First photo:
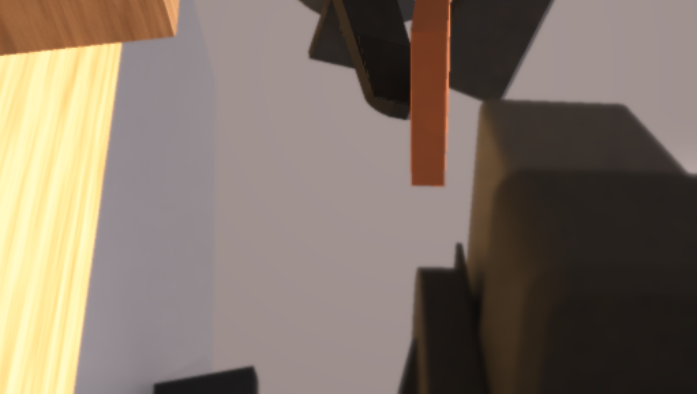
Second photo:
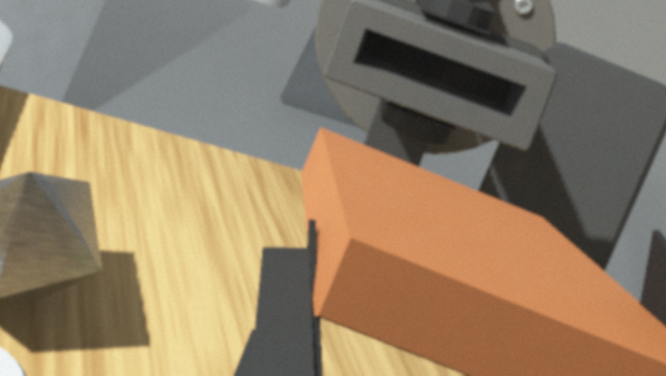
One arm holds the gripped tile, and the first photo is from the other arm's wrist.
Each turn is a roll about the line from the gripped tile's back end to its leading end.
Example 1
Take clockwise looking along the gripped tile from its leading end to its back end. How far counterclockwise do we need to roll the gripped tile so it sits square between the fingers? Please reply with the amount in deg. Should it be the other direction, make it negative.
-20

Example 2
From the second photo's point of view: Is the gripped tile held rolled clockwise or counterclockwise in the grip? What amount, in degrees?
Clockwise, 20 deg

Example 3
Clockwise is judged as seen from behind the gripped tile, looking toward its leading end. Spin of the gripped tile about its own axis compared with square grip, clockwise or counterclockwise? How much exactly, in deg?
Clockwise, 20 deg
